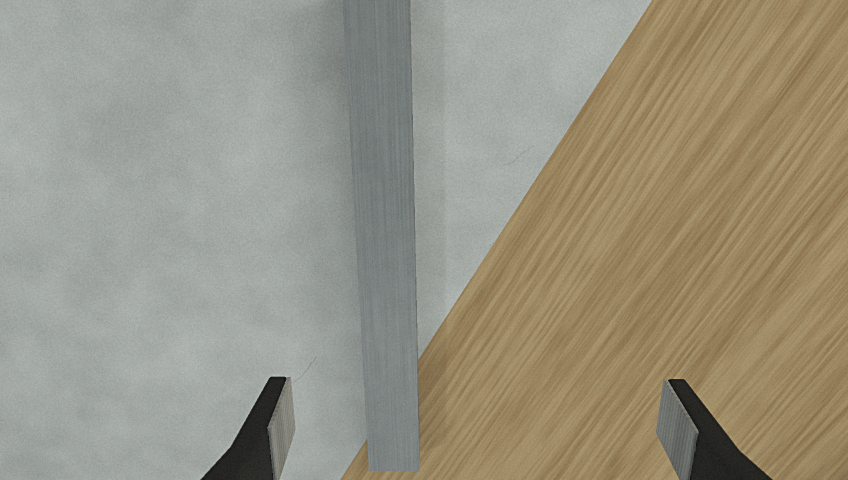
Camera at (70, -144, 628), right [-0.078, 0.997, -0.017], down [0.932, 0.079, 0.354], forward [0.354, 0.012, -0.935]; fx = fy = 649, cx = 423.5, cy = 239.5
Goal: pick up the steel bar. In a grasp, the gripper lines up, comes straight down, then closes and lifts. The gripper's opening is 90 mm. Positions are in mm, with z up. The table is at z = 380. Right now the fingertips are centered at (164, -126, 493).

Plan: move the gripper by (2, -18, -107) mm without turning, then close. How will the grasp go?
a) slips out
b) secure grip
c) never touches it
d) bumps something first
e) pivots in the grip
b

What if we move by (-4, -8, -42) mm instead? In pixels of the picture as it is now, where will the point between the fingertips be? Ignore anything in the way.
(443, 308)

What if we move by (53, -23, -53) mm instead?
(384, 437)

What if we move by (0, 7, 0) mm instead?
(503, 407)

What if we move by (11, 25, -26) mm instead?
(551, 391)
